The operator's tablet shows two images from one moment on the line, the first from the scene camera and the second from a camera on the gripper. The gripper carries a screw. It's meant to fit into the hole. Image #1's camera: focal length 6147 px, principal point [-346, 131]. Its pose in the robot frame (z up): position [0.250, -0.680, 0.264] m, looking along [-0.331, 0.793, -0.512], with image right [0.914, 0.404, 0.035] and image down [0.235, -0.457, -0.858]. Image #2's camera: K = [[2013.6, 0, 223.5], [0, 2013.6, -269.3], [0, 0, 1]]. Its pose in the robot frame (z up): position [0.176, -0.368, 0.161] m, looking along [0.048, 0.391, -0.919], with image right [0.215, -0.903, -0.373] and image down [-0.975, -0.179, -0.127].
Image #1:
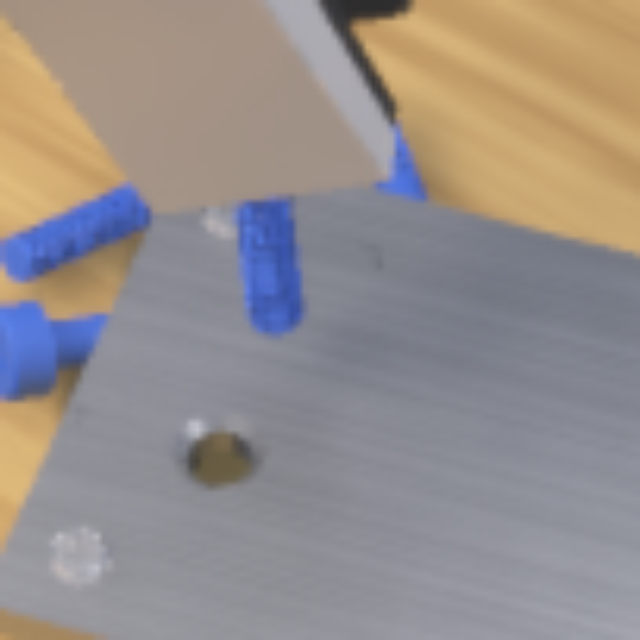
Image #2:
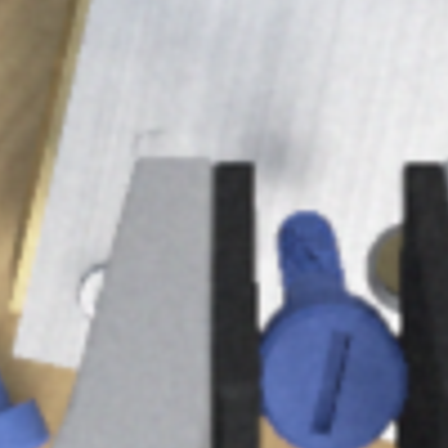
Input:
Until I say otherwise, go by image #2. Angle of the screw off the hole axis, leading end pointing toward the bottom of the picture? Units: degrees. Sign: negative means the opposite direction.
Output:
-2
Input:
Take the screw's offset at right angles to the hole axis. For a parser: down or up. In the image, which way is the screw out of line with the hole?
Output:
up
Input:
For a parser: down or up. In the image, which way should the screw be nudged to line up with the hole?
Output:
down
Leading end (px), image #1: [276, 314]
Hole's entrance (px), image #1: [219, 451]
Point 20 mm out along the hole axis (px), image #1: [204, 279]
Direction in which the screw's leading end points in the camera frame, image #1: [0.15, 0.62, 0.77]
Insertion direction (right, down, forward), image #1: [0.12, 0.62, 0.77]
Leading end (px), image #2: [305, 238]
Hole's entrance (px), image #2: [412, 269]
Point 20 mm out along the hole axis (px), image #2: [442, 343]
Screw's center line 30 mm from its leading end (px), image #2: [329, 376]
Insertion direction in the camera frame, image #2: [0.00, 0.05, 1.00]
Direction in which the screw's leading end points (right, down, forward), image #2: [0.00, 0.02, 1.00]
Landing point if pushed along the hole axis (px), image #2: [302, 219]
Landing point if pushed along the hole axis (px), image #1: [280, 368]
